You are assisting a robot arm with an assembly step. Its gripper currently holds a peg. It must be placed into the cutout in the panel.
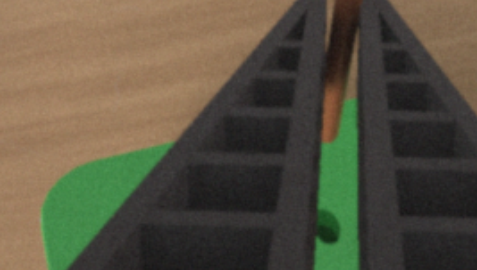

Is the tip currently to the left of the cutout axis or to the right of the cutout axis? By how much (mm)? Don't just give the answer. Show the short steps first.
Tip at (327,126), cutout at (326,226)
Gap along the axis ≈ 30.4 mm
Pushed straight in, it lands at (326,226)
Its miss has a component of 0.5 px right
Scale that way ≈ 5.38 px/mm
Offset = 0.5 / 5.38 = 0.1 mm
So: 0.1 mm right

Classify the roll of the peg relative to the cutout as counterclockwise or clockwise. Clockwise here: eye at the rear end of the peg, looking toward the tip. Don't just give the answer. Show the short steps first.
Across its tip, its midline runs from (315,125) to (339,127)
Matched to the cutout, that would run from (316,128) to (339,124)
So it's rolled about 19° clockwise
So: Clockwise

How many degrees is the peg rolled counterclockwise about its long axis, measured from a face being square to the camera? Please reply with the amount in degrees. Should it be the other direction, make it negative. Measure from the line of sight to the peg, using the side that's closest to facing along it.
6
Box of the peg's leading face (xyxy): [315, 110, 339, 143]
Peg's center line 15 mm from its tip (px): (337,65)
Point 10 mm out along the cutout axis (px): (326,196)
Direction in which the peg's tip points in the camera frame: [-0.11, 0.67, 0.73]
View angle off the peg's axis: 39°
